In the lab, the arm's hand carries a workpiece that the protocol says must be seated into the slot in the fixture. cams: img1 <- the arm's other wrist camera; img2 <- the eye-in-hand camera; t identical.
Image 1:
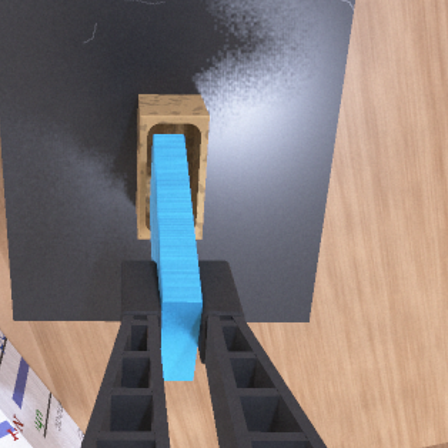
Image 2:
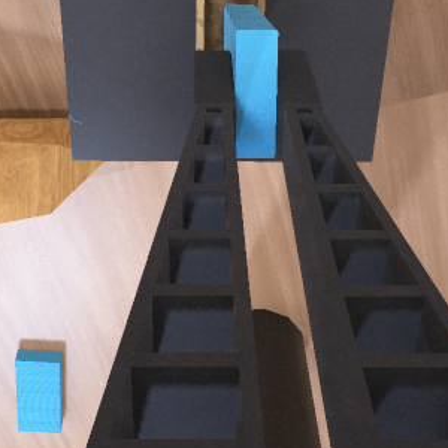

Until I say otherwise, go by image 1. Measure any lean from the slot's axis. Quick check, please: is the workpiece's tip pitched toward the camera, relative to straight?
Yes
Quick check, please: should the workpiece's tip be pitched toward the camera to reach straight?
No
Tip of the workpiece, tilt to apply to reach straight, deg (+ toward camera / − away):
-17°
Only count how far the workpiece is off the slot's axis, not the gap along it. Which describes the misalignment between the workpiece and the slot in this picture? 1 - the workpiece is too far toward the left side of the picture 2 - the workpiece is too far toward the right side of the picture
1
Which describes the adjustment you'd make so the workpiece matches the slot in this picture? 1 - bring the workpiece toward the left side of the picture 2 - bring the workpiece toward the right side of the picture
2
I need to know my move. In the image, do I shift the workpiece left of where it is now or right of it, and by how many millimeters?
Right of it, 1.4 mm
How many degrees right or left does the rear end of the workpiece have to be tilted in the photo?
3° right.
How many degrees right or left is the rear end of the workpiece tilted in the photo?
3° left.
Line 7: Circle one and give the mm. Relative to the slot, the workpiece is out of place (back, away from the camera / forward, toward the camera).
Forward, toward the camera, 3.8 mm
